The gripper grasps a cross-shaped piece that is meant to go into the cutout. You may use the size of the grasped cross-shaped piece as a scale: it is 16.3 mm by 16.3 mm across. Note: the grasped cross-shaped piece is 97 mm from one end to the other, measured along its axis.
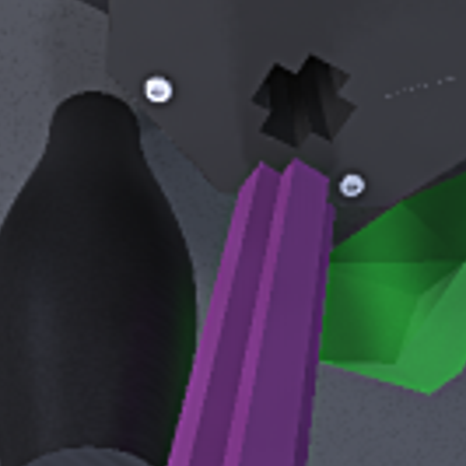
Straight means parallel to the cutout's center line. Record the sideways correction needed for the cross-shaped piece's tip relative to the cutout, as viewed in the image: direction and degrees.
Left, 11°
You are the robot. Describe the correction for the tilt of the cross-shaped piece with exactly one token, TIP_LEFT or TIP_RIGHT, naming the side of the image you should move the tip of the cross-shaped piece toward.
TIP_LEFT
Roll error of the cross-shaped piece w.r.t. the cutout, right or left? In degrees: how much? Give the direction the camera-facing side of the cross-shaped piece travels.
right, 1°
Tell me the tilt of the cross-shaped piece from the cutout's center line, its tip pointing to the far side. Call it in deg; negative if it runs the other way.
0
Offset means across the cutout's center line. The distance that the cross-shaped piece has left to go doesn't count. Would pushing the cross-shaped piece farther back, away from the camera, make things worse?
Yes
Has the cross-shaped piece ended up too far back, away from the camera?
Yes
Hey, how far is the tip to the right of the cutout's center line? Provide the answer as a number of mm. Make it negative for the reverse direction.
-6
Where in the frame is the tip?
[287, 197]
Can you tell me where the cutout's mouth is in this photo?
[304, 103]
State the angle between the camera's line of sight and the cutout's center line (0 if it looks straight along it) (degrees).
28°
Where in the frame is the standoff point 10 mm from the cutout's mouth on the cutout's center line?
[309, 129]
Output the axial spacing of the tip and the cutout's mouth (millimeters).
7 mm
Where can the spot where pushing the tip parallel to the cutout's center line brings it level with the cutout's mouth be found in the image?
[284, 177]
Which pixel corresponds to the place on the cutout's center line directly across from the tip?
[308, 121]
